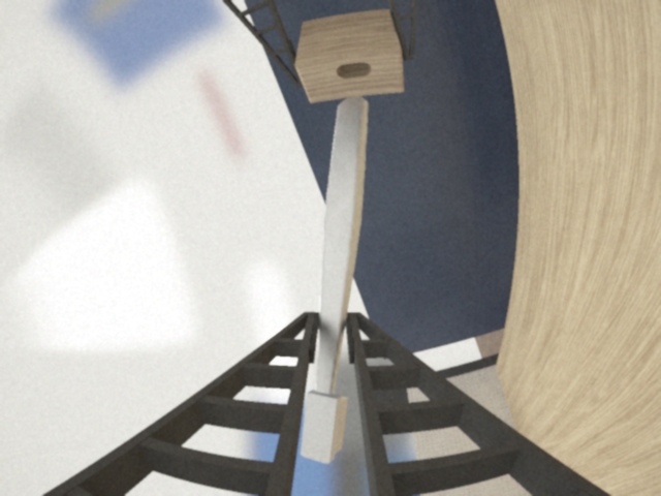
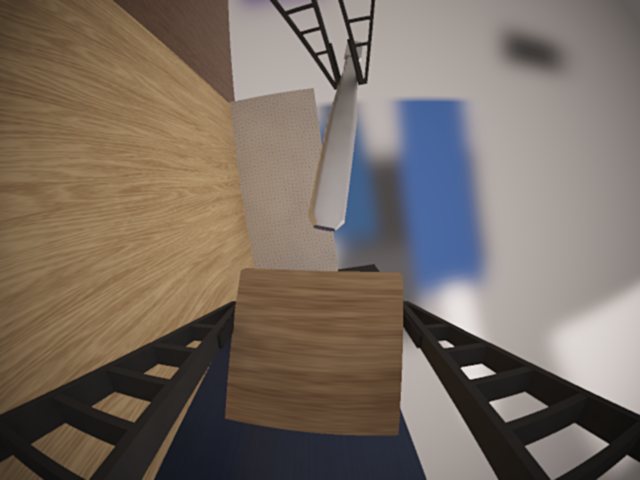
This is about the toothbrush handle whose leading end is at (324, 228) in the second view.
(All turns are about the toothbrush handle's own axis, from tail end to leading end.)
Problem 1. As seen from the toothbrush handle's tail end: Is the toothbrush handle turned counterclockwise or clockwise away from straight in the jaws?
counterclockwise

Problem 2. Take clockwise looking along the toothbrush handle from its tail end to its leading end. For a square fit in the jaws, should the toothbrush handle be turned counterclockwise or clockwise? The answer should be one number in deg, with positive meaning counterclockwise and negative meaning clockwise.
-24

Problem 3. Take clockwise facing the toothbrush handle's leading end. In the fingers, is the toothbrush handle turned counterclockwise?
no

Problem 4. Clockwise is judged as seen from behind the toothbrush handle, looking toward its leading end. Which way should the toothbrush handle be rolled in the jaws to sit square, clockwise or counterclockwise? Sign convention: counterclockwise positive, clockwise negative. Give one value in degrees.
-24

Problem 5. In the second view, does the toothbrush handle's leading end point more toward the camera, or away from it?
toward
